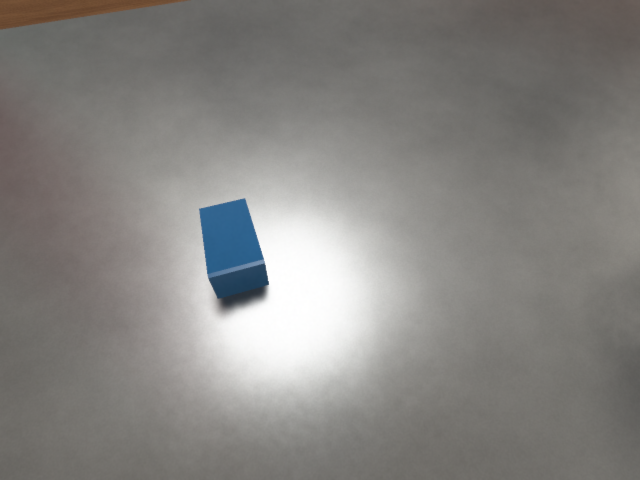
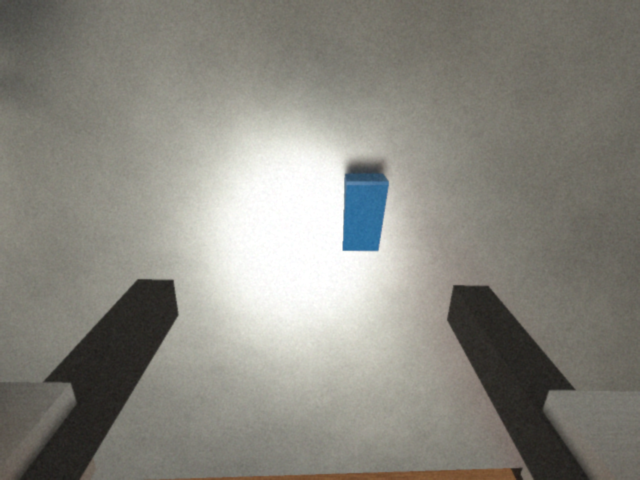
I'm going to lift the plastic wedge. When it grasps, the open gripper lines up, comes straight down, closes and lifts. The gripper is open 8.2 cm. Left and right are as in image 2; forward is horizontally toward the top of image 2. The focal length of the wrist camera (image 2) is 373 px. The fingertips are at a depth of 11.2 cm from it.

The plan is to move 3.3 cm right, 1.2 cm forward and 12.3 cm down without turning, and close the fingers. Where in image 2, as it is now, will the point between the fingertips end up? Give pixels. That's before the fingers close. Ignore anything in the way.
(371, 171)

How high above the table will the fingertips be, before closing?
0.5 cm

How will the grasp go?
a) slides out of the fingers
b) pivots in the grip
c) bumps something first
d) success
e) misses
d

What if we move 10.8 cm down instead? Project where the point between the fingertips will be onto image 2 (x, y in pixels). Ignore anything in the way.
(315, 197)

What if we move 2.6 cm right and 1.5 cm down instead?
(392, 275)
